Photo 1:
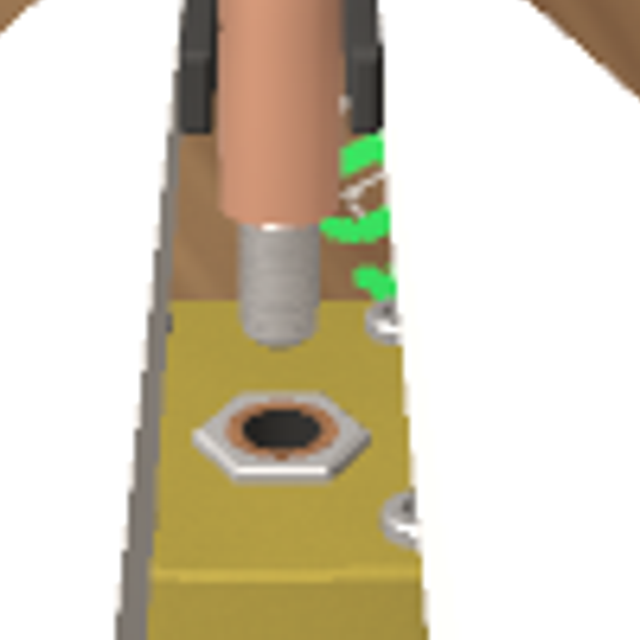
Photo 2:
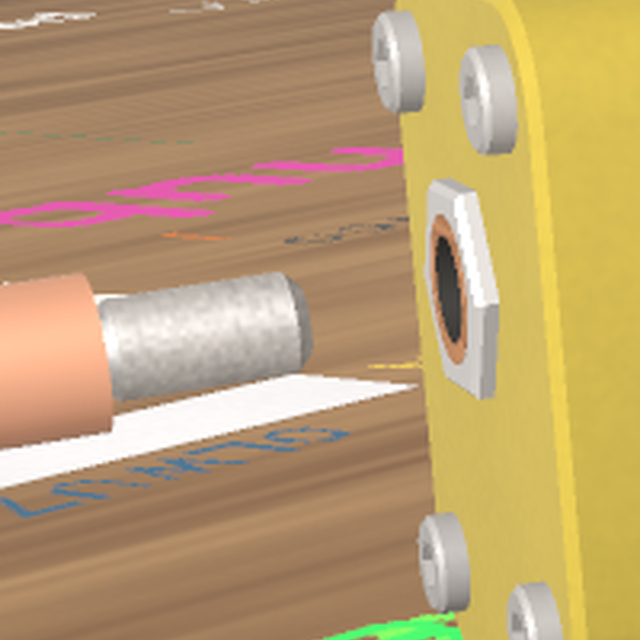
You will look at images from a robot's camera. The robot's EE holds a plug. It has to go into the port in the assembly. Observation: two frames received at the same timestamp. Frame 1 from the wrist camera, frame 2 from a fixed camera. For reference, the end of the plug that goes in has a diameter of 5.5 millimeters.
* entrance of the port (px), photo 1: [281, 429]
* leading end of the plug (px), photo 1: [279, 336]
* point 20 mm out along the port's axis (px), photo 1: [280, 198]
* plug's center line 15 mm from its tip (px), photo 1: [280, 153]
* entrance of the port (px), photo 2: [449, 289]
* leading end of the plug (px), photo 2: [304, 320]
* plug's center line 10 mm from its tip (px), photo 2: [114, 349]
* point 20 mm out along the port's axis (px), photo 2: [71, 331]
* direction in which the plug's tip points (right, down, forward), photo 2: [0.91, -0.17, 0.39]
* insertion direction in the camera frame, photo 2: [0.91, -0.13, 0.40]
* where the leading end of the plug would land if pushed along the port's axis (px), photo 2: [450, 303]
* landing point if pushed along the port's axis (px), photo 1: [280, 424]

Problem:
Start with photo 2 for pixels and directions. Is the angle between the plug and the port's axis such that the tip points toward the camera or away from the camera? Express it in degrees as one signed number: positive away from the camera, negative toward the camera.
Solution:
-1

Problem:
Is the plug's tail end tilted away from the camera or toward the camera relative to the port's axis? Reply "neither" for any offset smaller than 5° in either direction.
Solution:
neither

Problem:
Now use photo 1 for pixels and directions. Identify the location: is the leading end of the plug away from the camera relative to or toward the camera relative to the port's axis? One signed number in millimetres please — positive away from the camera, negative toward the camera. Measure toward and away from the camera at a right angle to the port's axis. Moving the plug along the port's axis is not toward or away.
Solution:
0.8

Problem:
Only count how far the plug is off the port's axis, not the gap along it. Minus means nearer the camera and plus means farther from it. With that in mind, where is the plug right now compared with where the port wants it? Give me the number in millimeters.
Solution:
+0.8 mm
